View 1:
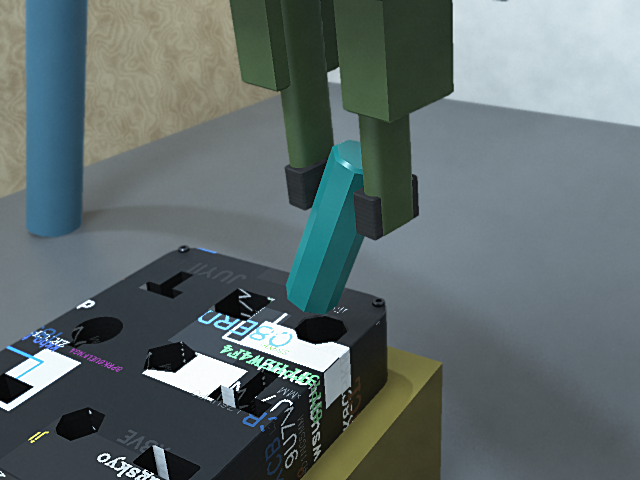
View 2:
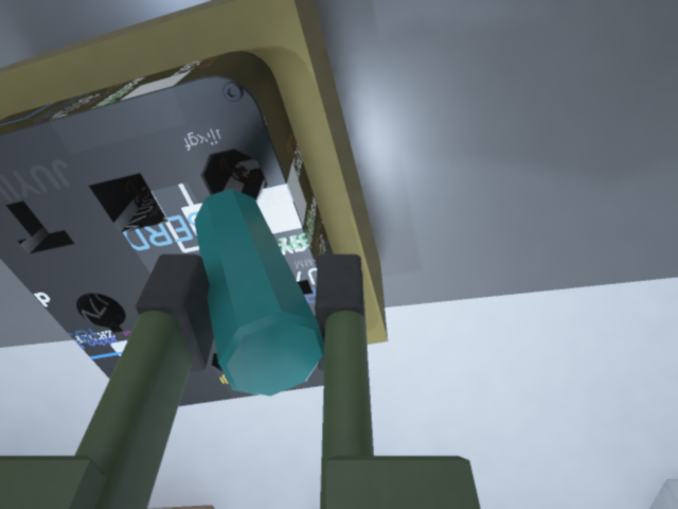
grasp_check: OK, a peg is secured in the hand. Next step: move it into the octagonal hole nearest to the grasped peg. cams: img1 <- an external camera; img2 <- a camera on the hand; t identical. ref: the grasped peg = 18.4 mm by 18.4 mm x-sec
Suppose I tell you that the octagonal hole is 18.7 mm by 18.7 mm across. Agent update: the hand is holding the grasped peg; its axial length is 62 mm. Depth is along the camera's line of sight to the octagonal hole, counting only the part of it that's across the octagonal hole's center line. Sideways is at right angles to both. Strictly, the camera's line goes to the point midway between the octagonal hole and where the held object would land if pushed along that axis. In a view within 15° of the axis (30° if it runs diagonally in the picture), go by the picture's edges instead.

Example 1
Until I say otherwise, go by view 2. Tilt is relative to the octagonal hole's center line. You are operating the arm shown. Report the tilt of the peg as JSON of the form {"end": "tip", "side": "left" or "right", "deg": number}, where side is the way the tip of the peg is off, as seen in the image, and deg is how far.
{"end": "tip", "side": "left", "deg": 16}
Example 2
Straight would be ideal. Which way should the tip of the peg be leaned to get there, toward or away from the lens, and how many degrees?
Toward the lens, 16°
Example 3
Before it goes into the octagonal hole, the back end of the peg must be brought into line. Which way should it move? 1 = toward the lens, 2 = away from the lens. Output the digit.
2
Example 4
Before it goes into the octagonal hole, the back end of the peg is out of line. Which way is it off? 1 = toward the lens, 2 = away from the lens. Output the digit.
1
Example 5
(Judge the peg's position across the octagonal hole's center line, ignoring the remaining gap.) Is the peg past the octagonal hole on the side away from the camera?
Yes
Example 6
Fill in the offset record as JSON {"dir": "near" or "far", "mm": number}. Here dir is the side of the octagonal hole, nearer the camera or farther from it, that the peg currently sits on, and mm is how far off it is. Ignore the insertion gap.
{"dir": "far", "mm": 3.5}
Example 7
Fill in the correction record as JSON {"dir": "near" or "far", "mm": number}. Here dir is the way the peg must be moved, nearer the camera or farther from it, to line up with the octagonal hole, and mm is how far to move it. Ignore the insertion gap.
{"dir": "near", "mm": 3.5}
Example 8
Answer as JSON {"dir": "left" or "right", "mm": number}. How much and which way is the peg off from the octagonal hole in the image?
{"dir": "right", "mm": 3.3}
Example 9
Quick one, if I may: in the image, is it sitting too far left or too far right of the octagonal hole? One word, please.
right
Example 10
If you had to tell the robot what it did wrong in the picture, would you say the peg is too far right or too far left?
I'd say it's too far right.
